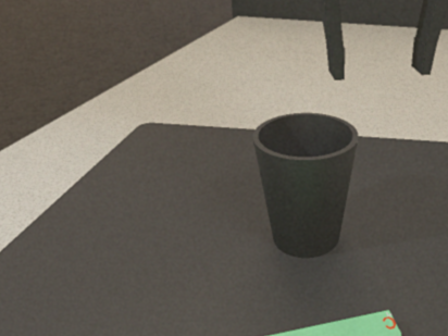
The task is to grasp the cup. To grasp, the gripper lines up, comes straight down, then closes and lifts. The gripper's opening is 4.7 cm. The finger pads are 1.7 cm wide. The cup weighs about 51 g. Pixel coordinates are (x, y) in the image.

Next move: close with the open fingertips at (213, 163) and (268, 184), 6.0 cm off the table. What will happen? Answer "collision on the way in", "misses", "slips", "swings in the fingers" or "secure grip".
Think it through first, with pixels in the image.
Way in: a finger hits the cup at (267, 153).
Answer: collision on the way in
